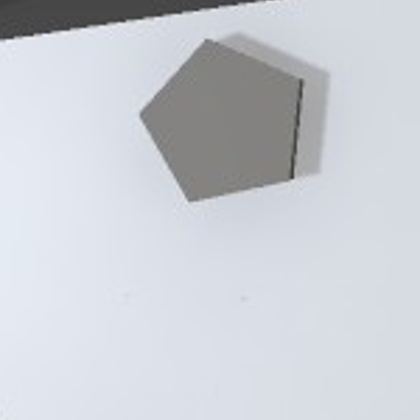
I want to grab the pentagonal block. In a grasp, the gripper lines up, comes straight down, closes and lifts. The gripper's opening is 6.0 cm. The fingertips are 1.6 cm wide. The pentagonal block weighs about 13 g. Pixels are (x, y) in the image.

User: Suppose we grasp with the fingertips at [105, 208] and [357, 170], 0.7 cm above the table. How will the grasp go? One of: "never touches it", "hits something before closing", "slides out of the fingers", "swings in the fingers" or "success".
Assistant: success
